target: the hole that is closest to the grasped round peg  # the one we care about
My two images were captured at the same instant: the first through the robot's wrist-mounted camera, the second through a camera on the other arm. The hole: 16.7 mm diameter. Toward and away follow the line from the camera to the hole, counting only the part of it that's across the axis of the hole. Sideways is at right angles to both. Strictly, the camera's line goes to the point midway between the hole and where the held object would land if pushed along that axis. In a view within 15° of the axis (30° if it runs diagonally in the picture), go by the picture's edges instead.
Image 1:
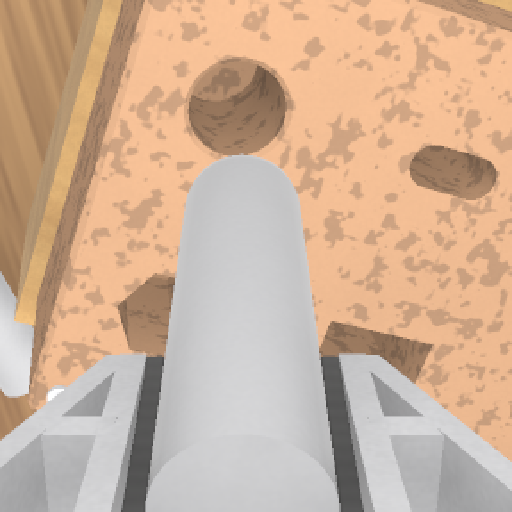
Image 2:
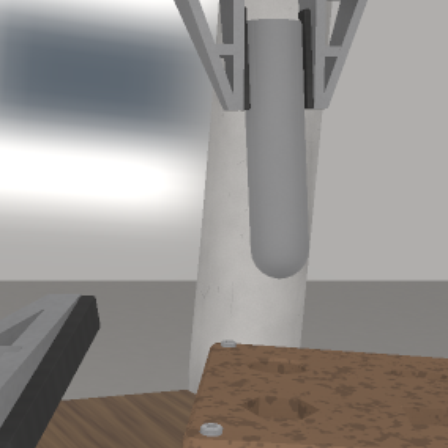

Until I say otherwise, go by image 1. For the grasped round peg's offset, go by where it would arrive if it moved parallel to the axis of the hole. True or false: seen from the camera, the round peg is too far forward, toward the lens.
False
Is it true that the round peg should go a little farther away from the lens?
No
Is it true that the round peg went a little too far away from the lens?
Yes
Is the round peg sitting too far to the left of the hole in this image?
Yes
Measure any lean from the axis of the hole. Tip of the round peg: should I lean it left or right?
Left.
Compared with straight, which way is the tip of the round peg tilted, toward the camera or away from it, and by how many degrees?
Away from the camera, 3°
